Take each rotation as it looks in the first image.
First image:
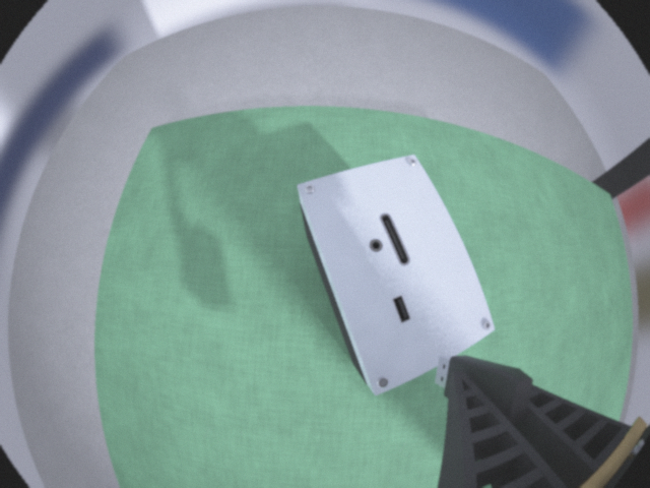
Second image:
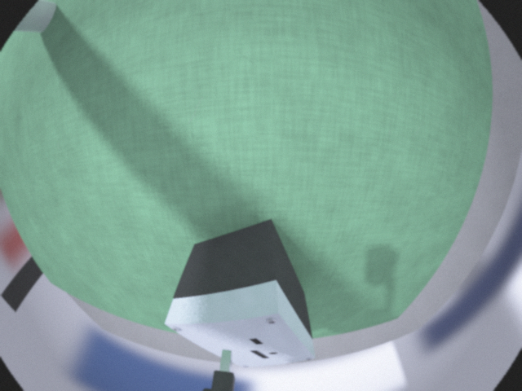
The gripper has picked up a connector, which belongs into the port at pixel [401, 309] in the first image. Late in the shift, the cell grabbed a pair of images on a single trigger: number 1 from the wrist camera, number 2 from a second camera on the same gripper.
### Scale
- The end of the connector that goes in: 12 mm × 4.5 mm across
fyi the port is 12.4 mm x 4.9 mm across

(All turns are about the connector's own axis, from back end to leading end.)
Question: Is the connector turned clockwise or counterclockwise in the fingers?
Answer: clockwise
